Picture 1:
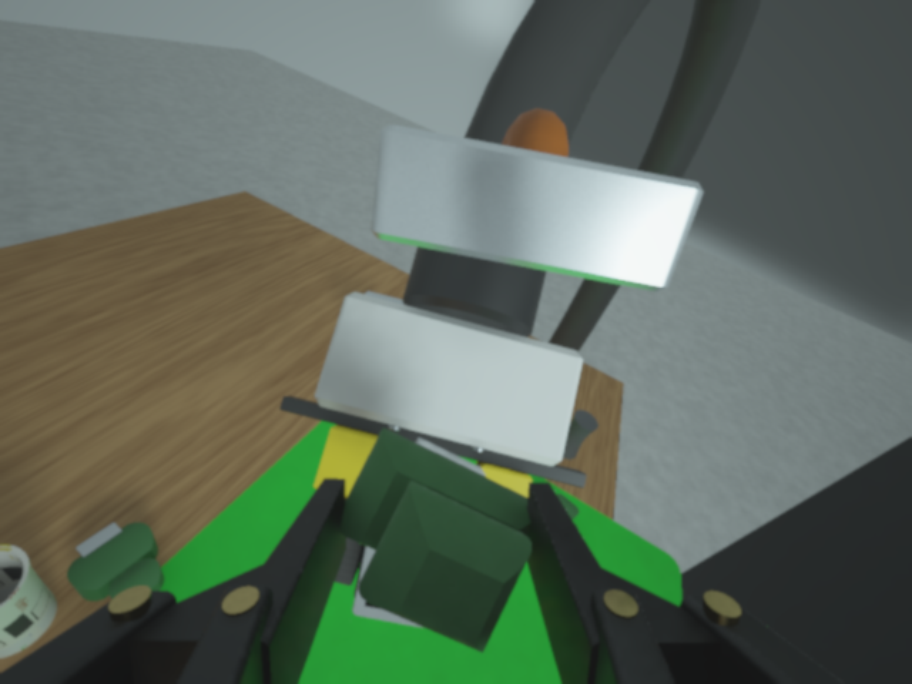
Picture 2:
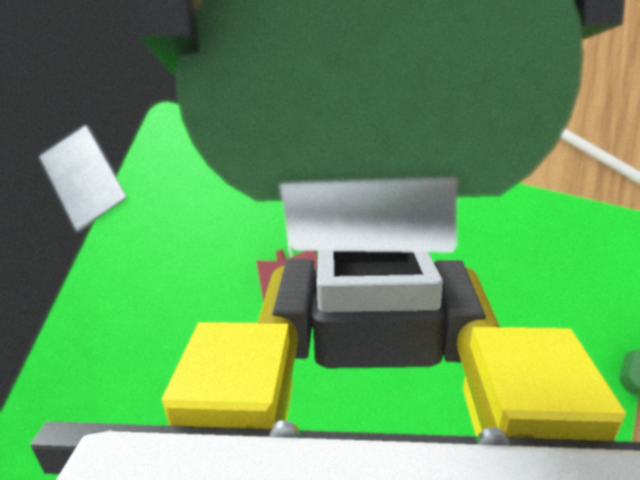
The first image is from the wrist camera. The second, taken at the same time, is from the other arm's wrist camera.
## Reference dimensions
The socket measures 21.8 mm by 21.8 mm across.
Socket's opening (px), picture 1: (399, 581)
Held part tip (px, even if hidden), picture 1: (433, 483)
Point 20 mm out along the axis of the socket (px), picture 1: (393, 619)
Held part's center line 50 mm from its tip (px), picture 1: (449, 582)
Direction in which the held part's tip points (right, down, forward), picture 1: [-0.11, 0.01, 0.99]
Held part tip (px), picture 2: (382, 222)
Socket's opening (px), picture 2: (374, 257)
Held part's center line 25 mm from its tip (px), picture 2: (370, 39)
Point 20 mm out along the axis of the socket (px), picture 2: (375, 183)
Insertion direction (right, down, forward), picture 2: [0.03, 0.93, 0.37]
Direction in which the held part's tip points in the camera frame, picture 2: [0.11, 0.92, 0.37]
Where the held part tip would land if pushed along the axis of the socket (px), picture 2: (379, 368)
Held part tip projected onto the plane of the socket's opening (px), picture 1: (435, 459)
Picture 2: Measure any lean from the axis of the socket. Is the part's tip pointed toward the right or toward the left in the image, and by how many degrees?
Toward the right, 5°
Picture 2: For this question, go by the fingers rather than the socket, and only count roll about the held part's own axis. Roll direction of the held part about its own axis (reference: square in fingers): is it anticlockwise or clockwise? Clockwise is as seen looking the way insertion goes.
Clockwise
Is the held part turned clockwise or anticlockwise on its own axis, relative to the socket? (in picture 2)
Clockwise
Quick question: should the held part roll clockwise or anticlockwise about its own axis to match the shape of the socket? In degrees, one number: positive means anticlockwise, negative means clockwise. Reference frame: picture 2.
15
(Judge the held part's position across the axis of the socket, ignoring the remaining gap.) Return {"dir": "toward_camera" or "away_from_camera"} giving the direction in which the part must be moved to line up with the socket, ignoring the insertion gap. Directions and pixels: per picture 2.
{"dir": "away_from_camera"}
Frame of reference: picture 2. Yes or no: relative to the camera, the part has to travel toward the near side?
No
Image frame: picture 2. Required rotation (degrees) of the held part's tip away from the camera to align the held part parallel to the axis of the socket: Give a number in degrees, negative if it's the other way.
-1
